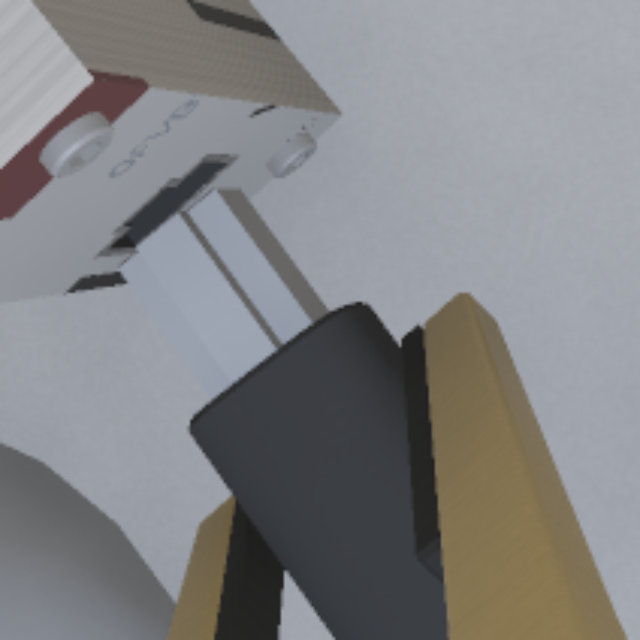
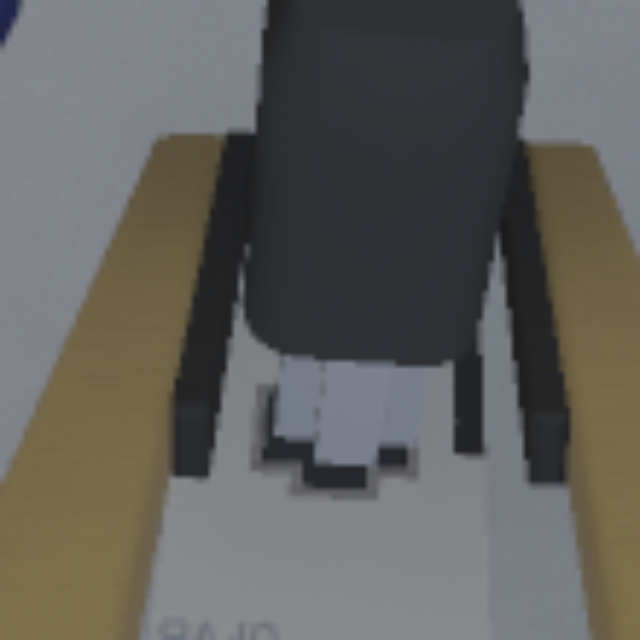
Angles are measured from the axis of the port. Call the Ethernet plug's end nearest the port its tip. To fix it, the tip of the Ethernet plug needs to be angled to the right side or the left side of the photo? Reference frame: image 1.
It needs to be angled to the left side.
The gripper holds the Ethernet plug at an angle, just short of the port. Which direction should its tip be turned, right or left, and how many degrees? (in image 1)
Left, 3 degrees
